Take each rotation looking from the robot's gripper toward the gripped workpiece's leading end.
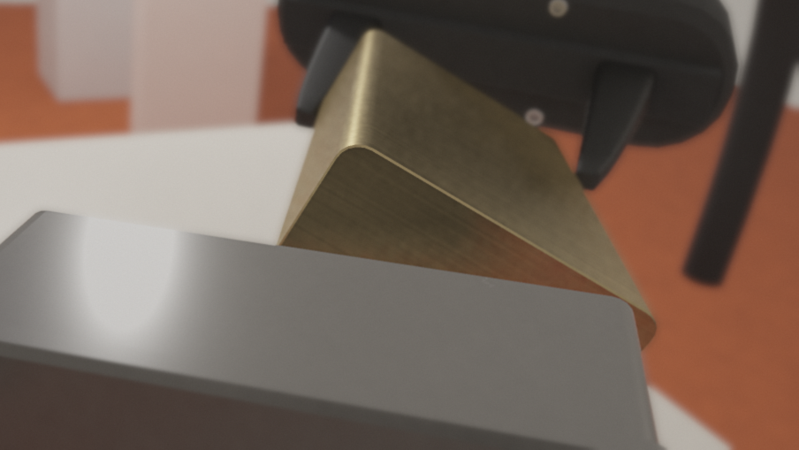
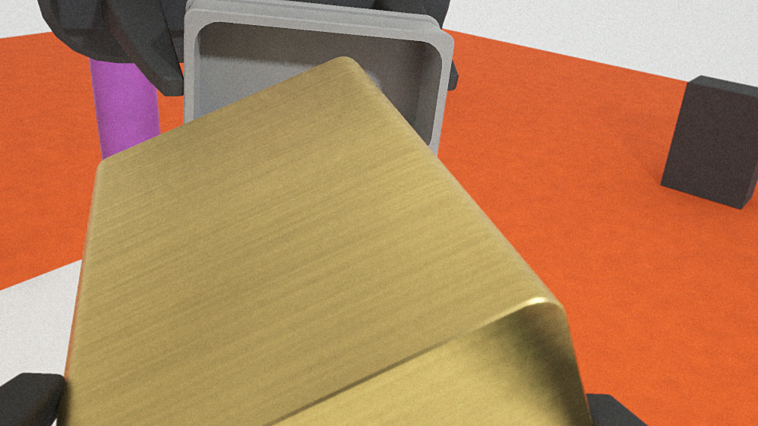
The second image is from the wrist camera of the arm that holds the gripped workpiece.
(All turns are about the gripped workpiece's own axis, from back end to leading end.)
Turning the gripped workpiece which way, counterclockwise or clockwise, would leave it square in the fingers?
clockwise
